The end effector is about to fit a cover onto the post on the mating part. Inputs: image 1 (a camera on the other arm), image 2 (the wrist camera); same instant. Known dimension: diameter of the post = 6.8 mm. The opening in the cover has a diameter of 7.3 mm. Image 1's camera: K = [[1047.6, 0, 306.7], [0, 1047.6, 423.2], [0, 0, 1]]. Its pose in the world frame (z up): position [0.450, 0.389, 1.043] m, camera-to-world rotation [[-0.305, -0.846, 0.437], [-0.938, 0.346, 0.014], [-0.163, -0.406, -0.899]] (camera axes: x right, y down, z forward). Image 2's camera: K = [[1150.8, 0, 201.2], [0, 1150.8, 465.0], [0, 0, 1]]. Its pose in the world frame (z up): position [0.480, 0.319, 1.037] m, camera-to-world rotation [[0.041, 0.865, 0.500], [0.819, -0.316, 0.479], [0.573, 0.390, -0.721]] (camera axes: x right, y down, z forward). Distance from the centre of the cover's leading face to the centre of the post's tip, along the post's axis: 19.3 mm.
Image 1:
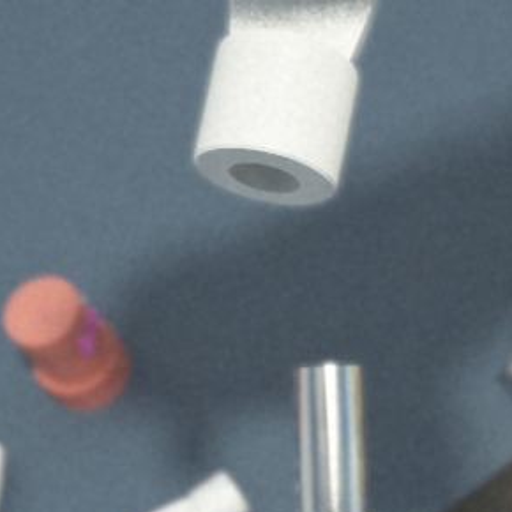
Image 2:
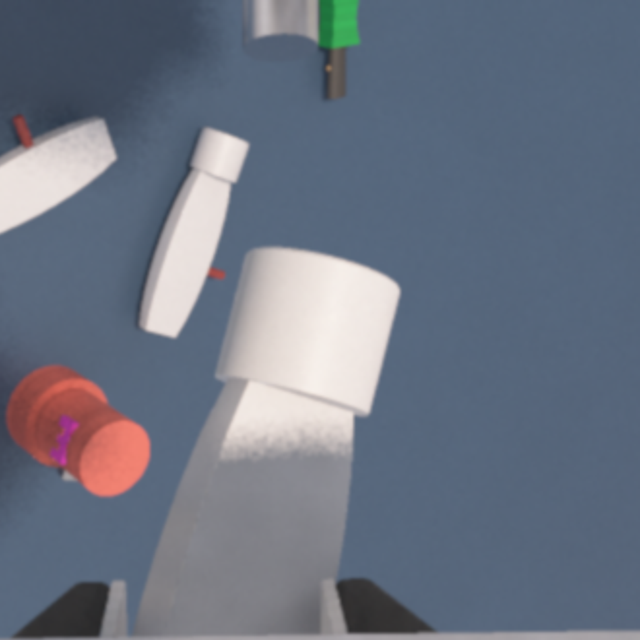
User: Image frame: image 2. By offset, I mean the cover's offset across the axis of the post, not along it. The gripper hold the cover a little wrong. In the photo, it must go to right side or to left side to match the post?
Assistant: Left side

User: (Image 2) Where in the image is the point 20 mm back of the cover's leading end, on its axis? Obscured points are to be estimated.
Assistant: (269, 480)

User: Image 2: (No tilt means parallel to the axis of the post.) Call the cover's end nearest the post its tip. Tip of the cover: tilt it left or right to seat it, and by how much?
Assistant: Left by 15.2°

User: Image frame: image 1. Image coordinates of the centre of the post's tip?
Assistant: (326, 367)

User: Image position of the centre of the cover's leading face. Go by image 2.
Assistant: (323, 271)

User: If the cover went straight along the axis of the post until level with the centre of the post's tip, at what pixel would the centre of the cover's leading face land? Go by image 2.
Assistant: (319, 64)

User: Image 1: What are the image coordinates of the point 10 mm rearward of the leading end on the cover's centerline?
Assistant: (283, 85)

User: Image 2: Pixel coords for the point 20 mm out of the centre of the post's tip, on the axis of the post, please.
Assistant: (284, 271)

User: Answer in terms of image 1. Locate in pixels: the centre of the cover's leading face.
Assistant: (264, 178)

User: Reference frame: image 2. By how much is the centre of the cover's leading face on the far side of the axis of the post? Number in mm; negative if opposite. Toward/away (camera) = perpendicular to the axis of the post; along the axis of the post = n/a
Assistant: 5

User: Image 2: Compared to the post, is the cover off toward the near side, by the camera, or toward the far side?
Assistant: Toward the far side, 5 mm.

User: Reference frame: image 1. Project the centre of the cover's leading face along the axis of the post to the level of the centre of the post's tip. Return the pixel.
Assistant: (271, 370)

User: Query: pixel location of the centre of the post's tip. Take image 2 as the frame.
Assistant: (280, 48)
